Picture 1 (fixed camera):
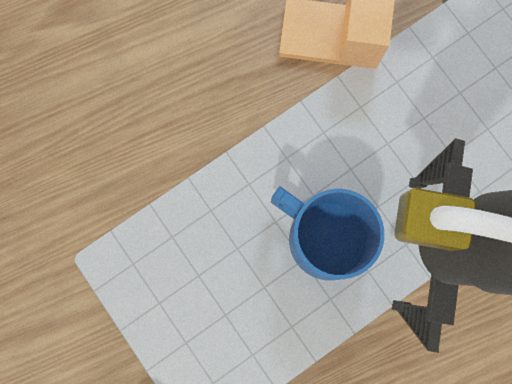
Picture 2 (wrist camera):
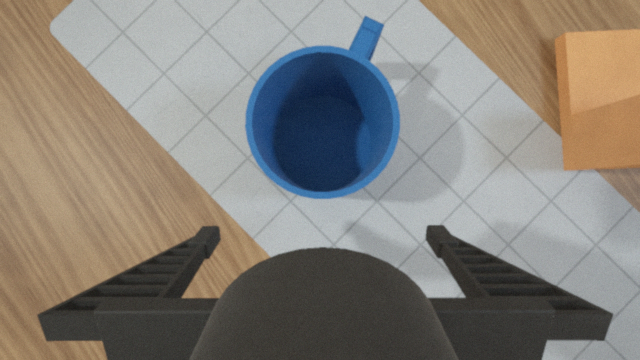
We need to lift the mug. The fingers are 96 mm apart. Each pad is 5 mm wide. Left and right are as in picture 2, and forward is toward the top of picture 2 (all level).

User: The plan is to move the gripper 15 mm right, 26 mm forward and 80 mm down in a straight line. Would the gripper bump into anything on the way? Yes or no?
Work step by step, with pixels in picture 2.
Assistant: Path of the gripper's tip: (322, 232) to (342, 182)
Height above the table: 86 mm to 6 mm
After 76 mm, the body of the gripper hits the mug at (314, 198).
Answer: Yes
